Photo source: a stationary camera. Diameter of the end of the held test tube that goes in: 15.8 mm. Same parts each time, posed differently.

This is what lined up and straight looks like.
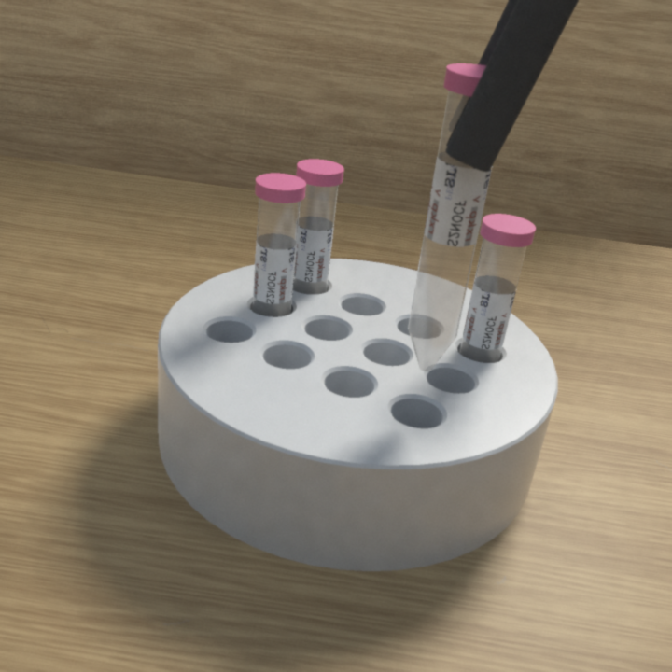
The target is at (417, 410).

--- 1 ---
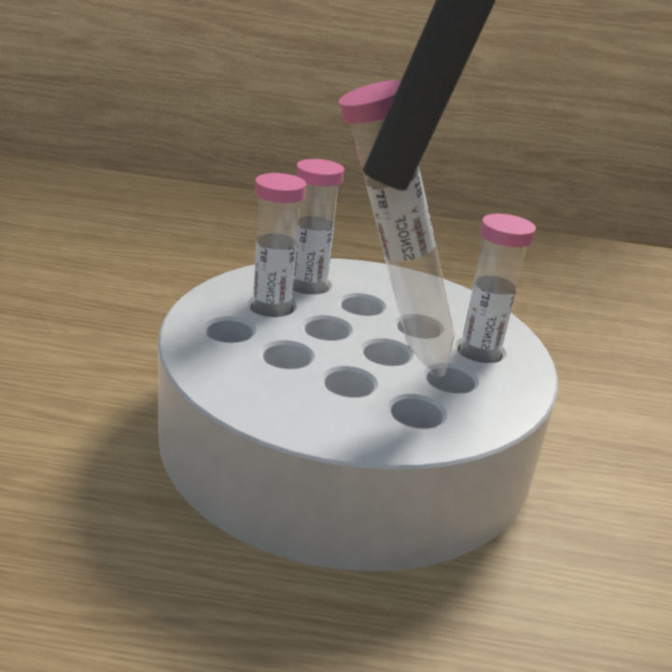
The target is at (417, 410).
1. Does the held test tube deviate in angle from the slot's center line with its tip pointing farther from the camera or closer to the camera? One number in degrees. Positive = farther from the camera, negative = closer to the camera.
6
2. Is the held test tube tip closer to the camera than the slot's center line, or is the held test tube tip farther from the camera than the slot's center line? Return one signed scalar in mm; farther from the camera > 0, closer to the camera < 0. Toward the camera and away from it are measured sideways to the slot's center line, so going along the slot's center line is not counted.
1.8
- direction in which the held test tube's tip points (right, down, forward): [0.26, 0.83, 0.50]

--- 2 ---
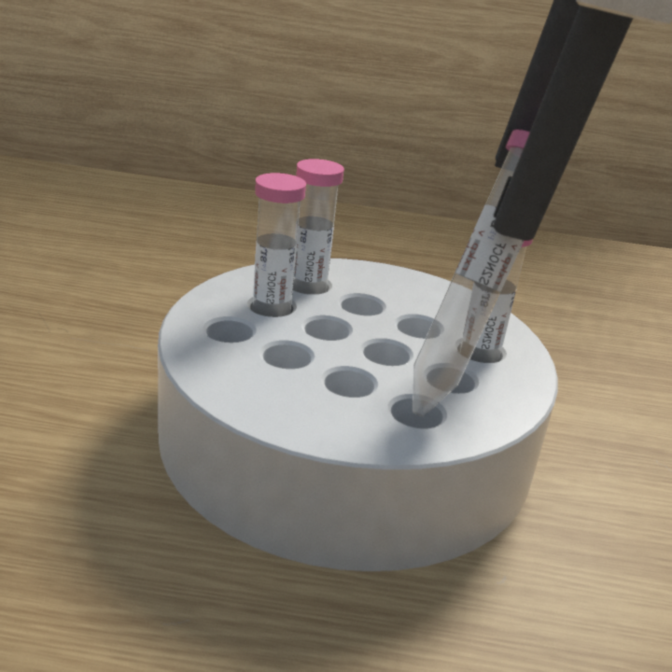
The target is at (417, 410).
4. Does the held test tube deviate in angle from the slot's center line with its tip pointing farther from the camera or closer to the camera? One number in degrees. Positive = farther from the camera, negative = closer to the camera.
-25
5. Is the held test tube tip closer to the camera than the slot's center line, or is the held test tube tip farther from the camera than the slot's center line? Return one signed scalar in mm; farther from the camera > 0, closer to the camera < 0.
-7.9
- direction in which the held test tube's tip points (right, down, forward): [-0.40, 0.91, 0.11]

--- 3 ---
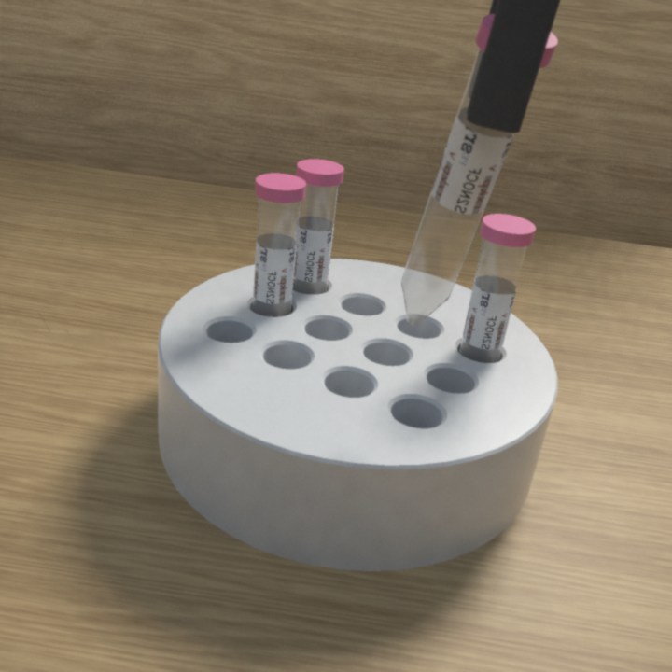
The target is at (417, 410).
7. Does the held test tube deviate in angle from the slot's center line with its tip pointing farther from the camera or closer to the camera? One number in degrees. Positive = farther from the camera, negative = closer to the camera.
11
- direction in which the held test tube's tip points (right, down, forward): [-0.21, 0.73, 0.65]

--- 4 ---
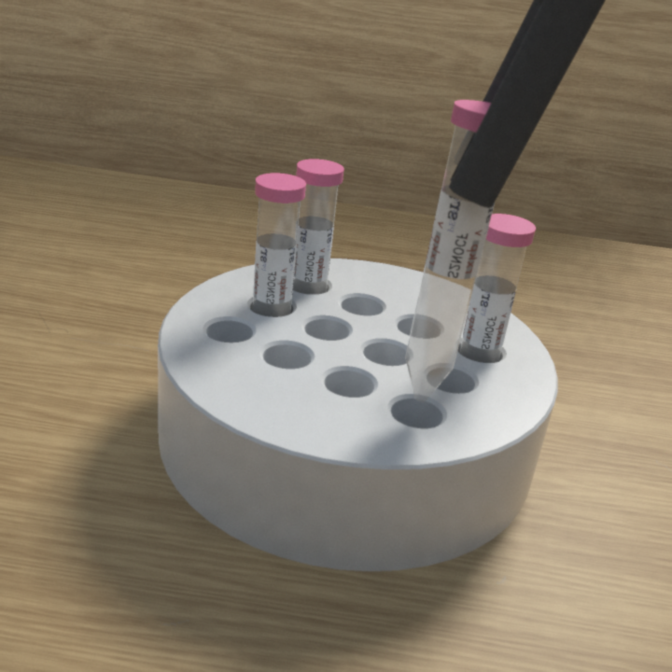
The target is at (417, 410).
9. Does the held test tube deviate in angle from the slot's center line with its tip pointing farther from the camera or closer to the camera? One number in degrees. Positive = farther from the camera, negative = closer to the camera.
-3
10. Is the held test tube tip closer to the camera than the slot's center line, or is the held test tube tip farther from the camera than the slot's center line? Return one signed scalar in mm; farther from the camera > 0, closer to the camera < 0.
-4.1
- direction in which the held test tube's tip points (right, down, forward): [-0.15, 0.88, 0.45]

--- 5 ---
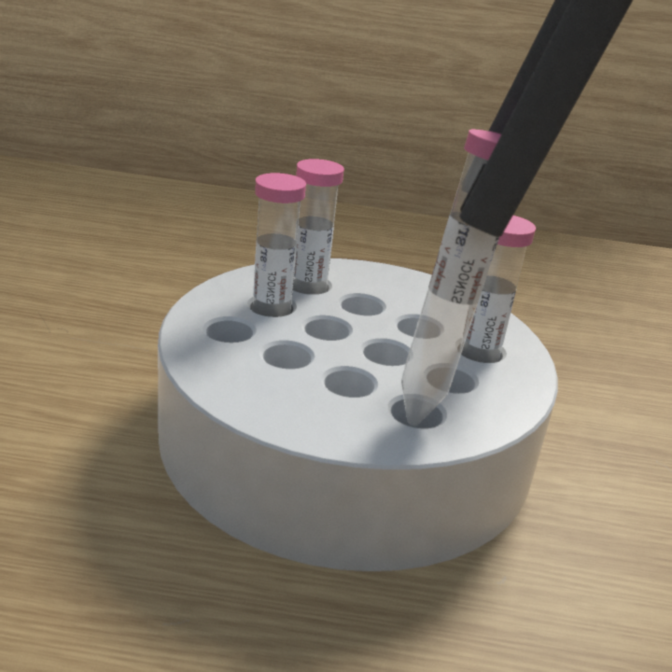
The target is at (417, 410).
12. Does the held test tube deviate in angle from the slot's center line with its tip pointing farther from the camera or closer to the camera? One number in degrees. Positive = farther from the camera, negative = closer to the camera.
-6
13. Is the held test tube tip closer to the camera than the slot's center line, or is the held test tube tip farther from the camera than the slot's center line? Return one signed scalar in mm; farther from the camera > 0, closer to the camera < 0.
-7.9
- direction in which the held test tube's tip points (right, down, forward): [-0.22, 0.89, 0.41]

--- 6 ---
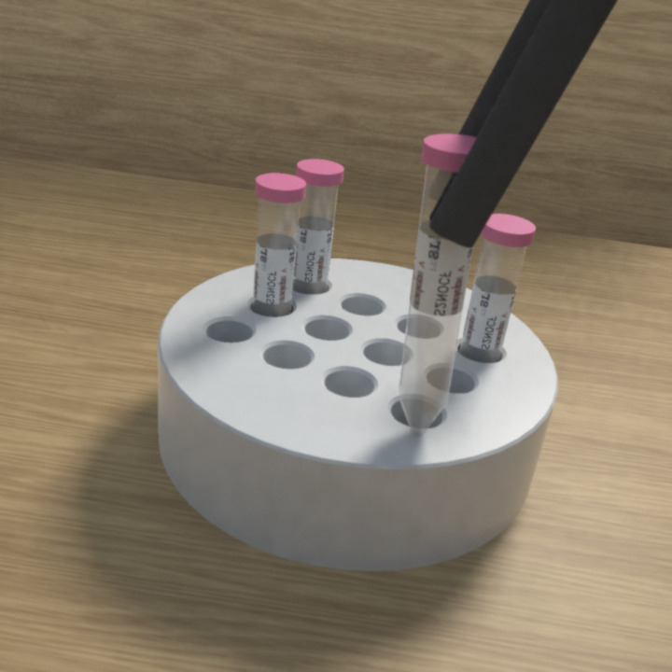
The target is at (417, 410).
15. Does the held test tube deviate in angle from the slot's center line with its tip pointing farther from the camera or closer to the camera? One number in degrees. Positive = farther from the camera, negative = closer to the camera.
0
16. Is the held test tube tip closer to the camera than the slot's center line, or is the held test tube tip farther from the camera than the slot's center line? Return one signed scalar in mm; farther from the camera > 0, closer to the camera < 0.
-12.7
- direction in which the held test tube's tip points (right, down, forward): [-0.07, 0.87, 0.48]

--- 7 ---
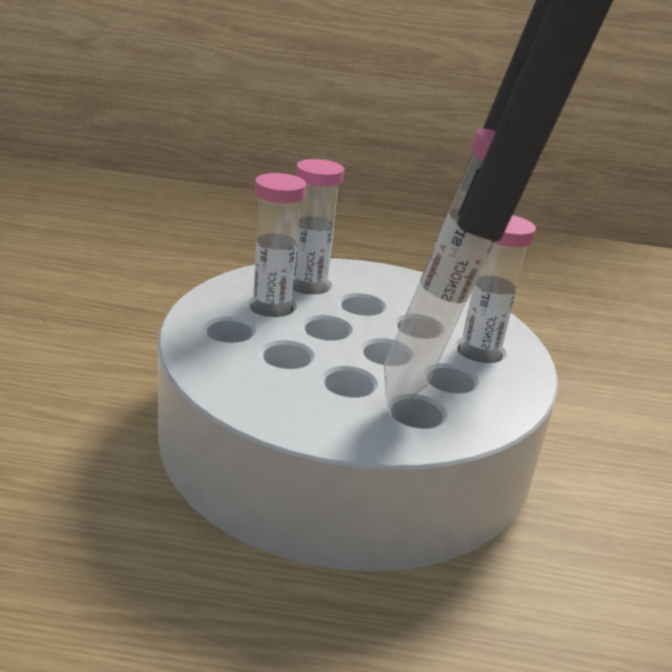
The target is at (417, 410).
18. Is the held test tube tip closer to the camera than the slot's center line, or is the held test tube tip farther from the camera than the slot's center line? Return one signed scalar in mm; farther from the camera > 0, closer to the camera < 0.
-2.9
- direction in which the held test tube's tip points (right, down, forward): [-0.31, 0.82, 0.49]
